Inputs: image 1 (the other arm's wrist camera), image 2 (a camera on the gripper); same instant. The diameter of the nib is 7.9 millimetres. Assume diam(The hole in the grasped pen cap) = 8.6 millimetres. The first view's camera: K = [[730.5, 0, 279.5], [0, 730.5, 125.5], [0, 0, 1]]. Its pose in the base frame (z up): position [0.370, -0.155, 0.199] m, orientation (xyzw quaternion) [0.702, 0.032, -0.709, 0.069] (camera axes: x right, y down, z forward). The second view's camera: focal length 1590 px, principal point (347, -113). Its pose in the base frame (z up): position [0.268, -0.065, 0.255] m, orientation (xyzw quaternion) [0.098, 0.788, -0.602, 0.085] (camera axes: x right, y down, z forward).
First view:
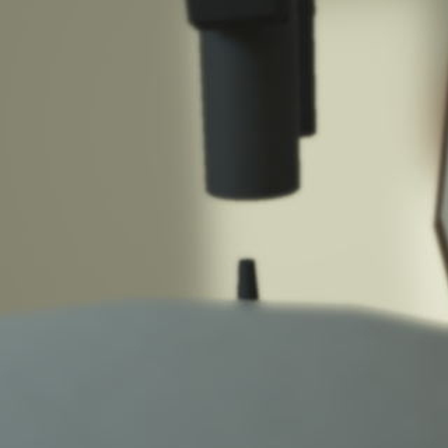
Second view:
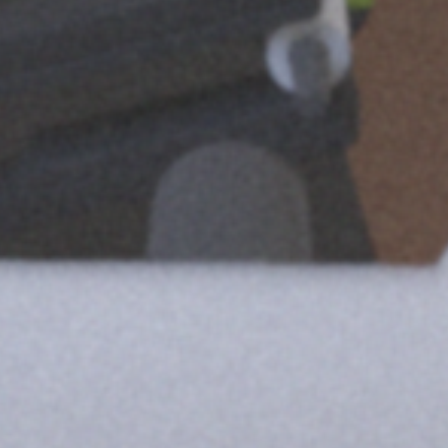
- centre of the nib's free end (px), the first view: (246, 260)
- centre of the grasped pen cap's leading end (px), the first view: (253, 190)
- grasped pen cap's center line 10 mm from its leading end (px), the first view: (250, 107)
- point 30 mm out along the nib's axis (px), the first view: (238, 32)
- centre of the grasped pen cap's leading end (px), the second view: (230, 210)
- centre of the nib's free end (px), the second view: (313, 105)
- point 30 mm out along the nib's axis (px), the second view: (331, 299)
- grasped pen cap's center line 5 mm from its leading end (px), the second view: (229, 242)
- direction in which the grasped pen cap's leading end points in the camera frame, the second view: [-0.06, -0.28, 0.96]
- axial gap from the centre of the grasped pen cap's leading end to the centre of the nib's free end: 11.2 mm
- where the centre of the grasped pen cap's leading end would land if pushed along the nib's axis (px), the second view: (231, 145)
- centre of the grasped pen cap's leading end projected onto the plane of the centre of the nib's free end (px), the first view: (256, 280)
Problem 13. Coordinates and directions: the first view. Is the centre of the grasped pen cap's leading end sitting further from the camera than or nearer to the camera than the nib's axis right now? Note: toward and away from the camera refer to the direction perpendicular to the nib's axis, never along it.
nearer
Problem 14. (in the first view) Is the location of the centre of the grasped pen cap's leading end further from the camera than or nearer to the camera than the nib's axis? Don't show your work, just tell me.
nearer
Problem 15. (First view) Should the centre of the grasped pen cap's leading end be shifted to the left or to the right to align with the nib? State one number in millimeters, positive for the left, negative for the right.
+1.1
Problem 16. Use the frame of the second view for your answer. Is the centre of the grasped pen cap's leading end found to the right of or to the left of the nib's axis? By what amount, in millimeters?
6.8 mm left
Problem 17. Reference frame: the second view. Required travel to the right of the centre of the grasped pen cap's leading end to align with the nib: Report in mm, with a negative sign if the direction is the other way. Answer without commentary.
+6.8
